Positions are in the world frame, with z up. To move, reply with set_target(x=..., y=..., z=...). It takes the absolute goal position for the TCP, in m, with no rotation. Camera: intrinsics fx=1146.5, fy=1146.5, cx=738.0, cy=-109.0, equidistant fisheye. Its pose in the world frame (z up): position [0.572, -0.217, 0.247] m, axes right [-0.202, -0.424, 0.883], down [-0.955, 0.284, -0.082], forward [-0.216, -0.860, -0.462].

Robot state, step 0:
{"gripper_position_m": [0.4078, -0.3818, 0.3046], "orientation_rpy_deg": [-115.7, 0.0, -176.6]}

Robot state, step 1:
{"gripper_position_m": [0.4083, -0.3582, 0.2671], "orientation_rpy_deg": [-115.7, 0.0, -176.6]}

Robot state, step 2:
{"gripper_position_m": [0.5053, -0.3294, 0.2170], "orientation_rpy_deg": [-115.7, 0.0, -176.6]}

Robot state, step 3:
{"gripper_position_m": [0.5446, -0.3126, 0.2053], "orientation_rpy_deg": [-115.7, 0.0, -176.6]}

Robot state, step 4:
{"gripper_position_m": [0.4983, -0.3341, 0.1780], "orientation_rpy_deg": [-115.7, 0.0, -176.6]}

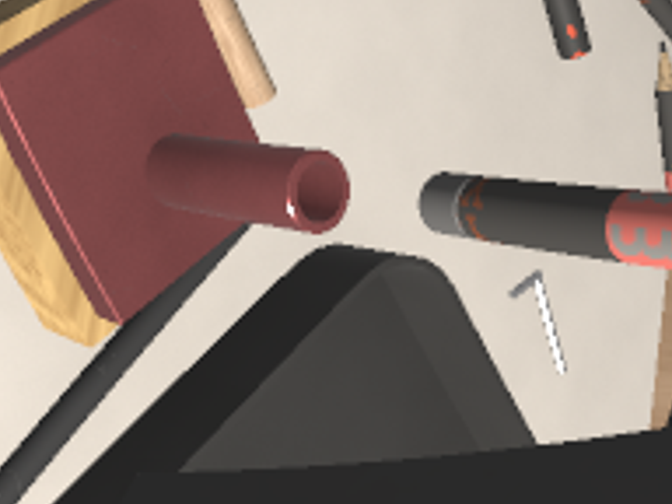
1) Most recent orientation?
[-115.7, 0.0, -176.6]
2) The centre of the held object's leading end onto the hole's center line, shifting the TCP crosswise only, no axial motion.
set_target(x=0.4982, y=-0.3328, z=0.1780)
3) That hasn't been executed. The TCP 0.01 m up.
set_target(x=0.4983, y=-0.3341, z=0.1880)
